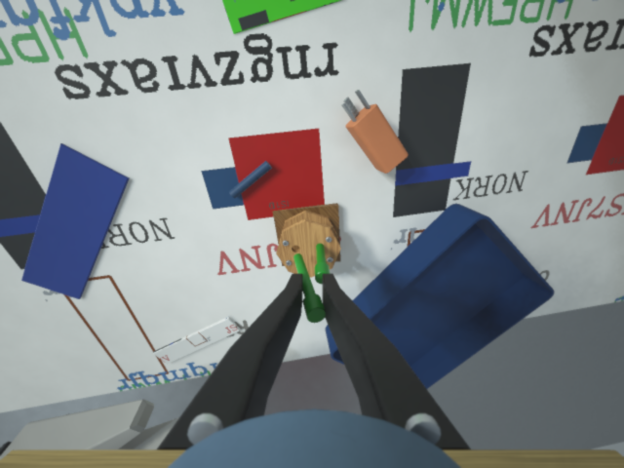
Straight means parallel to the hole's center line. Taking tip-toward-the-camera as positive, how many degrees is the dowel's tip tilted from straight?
-3.8 degrees

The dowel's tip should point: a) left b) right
b

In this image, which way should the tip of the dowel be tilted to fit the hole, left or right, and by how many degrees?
Right, 11.3 degrees

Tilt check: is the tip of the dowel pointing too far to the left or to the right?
left

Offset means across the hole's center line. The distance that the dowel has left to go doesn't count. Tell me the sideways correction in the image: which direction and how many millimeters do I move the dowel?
Left, 2.5 mm

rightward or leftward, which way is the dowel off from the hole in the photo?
rightward

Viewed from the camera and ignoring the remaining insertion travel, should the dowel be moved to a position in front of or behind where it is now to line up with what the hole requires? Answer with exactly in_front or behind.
behind
